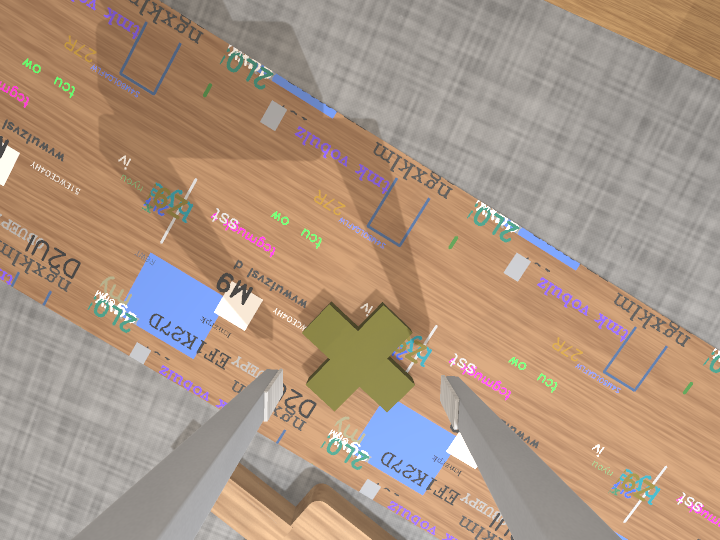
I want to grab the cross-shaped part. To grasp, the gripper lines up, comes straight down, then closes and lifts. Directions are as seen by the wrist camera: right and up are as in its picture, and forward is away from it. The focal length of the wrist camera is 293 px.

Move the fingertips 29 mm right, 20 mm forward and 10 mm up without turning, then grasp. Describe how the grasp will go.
A finger hits the cross-shaped part on the way in.

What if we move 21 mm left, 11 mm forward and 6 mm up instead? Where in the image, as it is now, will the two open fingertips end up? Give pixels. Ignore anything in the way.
[252, 364] and [399, 369]

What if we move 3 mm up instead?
[283, 375] and [440, 381]
